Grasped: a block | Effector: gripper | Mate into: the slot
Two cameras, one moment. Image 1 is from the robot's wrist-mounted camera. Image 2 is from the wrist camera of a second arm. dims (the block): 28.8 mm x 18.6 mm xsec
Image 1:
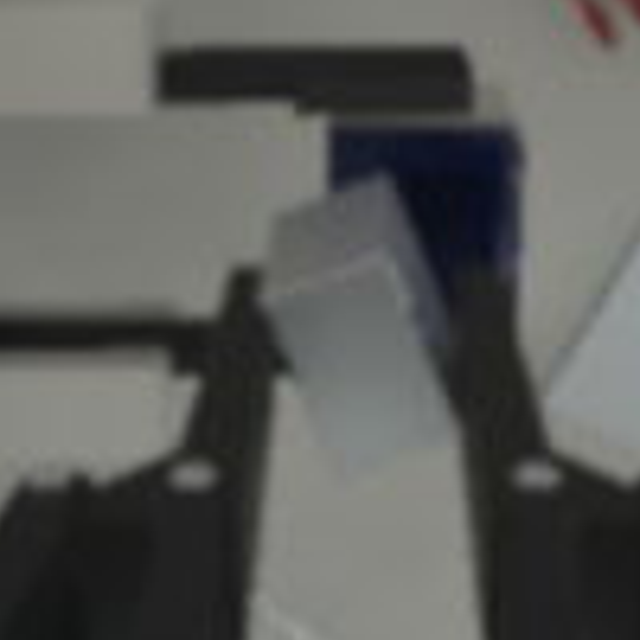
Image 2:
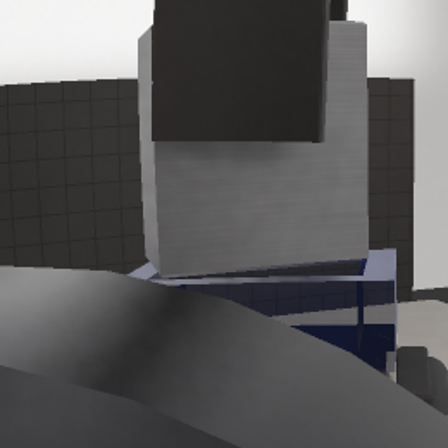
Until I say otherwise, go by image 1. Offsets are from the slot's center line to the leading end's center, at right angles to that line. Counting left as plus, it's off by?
9 mm

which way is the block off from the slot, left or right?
left

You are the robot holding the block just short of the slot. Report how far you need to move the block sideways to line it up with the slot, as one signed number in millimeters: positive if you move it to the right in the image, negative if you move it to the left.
+9 mm

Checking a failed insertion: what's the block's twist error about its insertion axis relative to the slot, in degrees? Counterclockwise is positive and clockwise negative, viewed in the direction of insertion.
22°

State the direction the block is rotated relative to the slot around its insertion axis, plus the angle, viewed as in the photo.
counterclockwise, 22°

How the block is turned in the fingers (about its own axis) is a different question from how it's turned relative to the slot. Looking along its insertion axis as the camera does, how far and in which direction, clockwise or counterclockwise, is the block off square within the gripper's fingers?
It's 22° counterclockwise off square in the fingers.

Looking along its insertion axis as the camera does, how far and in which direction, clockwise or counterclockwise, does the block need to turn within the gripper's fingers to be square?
It needs to turn 22° clockwise in the fingers.
